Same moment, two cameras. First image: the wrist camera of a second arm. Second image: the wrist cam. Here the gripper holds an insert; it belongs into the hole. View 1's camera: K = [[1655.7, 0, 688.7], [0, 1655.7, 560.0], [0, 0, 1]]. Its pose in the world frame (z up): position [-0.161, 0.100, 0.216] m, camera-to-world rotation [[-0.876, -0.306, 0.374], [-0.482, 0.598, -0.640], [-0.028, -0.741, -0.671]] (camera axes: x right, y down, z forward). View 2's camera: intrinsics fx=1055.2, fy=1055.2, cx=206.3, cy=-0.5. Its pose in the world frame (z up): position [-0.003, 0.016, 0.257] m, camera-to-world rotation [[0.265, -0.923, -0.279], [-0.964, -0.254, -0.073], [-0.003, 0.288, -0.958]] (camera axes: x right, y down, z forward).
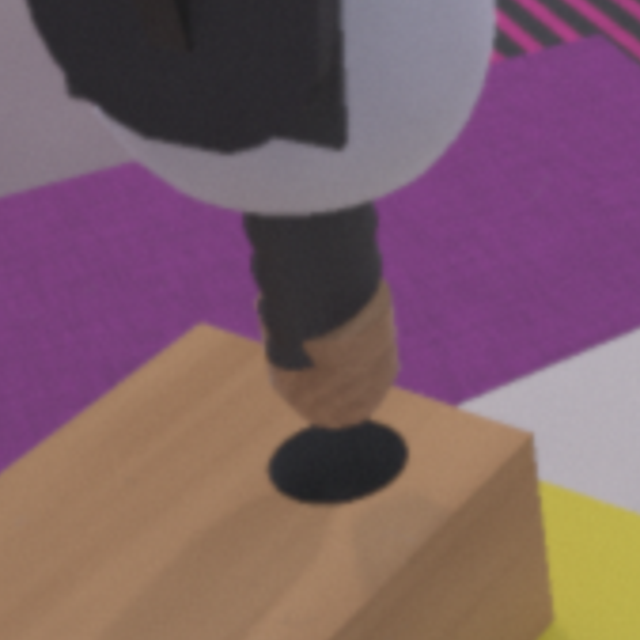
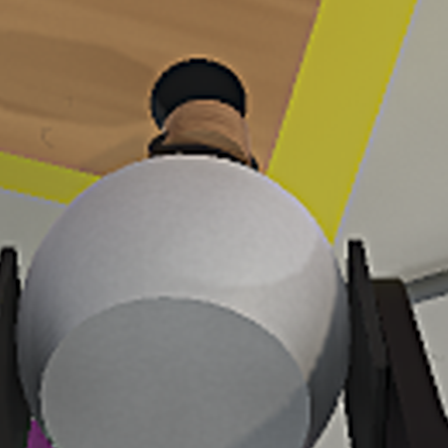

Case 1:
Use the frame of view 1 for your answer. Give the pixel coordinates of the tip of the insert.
(337, 397)
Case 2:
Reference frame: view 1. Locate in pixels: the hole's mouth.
(338, 460)
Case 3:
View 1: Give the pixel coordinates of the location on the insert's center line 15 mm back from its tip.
(320, 276)
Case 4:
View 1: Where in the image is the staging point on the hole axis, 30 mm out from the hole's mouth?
(282, 203)
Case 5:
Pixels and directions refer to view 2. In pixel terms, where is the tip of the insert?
(207, 127)
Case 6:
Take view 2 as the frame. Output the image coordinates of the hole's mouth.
(198, 104)
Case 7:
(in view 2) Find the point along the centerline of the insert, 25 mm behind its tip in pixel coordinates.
(196, 226)
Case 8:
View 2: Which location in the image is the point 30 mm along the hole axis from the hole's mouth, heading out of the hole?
(195, 197)
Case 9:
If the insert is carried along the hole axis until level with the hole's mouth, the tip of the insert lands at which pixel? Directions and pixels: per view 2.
(207, 108)
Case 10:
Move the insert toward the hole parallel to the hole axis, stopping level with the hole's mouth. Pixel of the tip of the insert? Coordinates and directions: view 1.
(349, 453)
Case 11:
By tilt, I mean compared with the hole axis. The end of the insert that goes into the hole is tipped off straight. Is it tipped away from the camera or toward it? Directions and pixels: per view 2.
toward
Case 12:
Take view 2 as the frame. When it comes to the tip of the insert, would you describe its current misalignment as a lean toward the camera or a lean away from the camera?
Toward
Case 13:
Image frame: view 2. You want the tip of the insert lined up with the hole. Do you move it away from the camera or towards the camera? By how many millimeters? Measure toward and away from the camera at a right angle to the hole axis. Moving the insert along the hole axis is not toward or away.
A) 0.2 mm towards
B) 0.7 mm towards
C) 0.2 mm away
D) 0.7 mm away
B
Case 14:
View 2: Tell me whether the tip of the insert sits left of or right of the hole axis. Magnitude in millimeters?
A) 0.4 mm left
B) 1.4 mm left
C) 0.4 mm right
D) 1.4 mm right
D
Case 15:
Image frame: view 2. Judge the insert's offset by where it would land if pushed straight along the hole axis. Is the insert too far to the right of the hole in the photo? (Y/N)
Y
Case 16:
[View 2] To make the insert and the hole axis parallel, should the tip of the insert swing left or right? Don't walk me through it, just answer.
left
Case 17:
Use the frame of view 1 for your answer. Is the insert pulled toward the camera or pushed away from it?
pushed
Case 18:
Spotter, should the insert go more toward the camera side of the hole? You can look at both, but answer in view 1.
Yes
